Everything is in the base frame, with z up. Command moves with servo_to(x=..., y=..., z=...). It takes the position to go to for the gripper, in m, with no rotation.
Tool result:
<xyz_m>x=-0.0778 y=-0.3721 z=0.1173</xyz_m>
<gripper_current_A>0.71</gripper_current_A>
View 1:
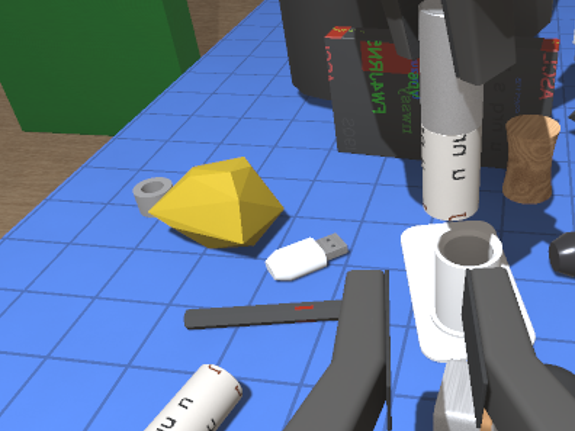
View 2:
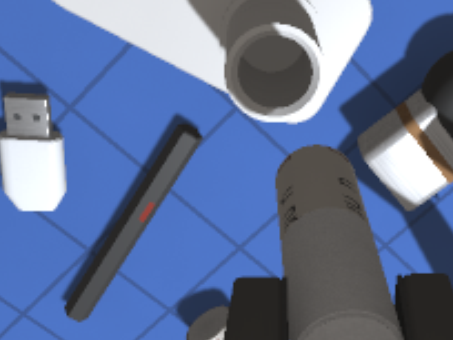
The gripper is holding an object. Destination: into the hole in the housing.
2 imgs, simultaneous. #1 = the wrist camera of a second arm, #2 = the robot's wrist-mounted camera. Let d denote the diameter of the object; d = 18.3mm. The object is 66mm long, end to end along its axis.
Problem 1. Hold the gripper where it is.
servo_to(x=-0.0778, y=-0.3721, z=0.1173)
